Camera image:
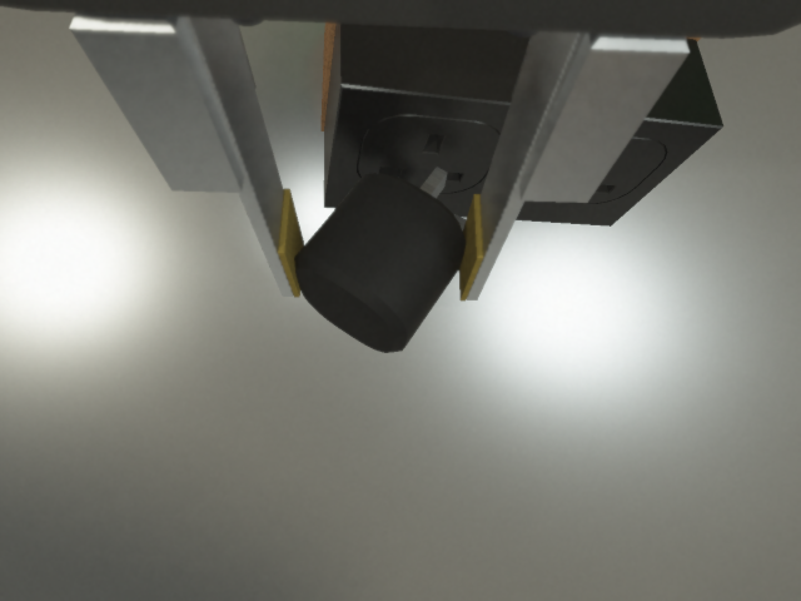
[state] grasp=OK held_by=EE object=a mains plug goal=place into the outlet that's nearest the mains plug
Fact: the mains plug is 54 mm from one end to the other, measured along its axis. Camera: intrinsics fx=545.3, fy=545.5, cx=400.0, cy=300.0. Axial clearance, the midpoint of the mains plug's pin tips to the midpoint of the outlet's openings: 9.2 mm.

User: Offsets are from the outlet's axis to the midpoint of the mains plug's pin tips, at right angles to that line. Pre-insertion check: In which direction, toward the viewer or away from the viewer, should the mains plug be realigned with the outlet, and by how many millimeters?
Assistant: Toward the viewer, 5 mm
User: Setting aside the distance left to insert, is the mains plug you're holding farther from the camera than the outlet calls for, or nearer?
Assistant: Farther
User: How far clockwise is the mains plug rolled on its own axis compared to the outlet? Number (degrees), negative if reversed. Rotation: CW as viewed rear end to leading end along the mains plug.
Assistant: -9
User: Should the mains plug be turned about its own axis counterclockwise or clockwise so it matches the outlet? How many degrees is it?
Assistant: clockwise, 9°
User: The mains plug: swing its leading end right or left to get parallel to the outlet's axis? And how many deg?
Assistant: left, 35°
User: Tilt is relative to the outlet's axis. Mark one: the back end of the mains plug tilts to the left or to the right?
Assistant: left
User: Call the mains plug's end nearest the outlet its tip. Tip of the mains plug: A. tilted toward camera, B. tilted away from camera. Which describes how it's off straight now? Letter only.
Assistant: B
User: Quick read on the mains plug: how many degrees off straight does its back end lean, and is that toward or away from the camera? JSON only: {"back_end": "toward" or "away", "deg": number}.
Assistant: {"back_end": "toward", "deg": 8}
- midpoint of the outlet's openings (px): [428, 158]
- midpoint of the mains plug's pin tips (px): [438, 189]
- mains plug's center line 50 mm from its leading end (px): [352, 303]
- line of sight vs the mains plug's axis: 58°
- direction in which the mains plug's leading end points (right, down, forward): [0.55, -0.76, 0.35]
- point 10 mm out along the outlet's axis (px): [429, 184]
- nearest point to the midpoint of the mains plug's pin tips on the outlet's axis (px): [429, 182]
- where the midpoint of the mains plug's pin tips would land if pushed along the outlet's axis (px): [436, 166]
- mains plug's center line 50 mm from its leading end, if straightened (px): [450, 331]
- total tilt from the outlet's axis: 36°
